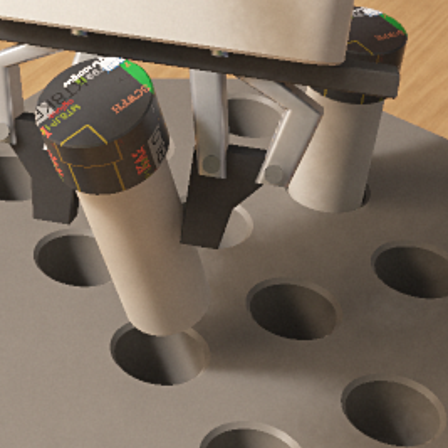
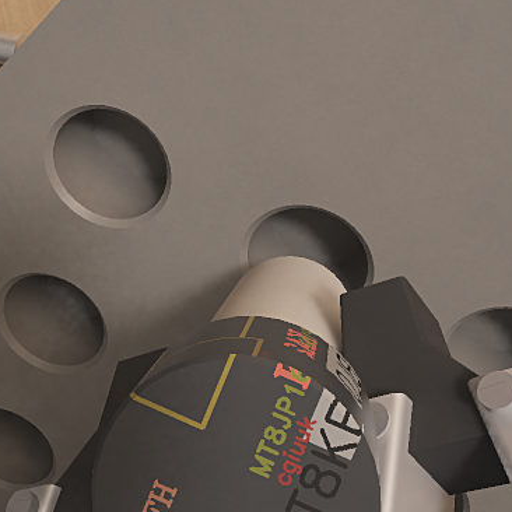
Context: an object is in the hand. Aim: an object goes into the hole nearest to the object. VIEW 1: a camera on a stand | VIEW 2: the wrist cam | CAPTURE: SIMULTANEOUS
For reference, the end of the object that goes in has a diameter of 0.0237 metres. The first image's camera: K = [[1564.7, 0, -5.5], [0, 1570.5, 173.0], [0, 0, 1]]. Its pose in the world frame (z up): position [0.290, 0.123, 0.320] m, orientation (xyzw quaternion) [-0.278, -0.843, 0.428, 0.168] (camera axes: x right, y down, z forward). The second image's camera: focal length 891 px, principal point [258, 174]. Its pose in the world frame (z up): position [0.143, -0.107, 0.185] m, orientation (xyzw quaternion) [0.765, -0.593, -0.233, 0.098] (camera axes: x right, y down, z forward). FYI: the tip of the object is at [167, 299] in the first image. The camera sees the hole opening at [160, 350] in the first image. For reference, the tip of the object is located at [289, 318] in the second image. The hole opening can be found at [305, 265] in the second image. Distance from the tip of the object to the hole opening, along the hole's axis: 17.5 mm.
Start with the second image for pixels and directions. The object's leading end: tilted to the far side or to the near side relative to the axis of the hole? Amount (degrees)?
far side, 24°

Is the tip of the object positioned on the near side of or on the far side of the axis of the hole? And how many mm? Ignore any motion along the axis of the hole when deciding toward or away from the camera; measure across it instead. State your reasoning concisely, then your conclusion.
The second image: leading end at [289, 318], hole at [305, 265]
The first image: leading end at [167, 299], hole at [160, 350]
Let g be the gap along the axis, d the offset away from the second image's camera, and s the offset to the right in the second image
s ≈ 0.7 mm
In the second image it looks 10.3 mm out along the axis: 0.55 g + 0.84 d = 10.3
In the first image it looks 0.1 mm across the axis (right is positive): 0.73 d - 0.69 s = 0.1
Solving: g = 17.5 mm, d = 0.8 mm
Final answer: far side, 0.8 mm

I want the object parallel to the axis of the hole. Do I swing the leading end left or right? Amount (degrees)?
right, 1°
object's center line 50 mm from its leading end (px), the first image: [123, 182]
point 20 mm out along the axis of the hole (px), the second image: [284, 321]
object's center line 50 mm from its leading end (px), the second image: [263, 403]
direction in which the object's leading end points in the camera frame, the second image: [0.10, -0.06, 0.99]
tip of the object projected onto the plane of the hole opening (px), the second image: [307, 270]
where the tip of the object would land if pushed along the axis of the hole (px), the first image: [160, 348]
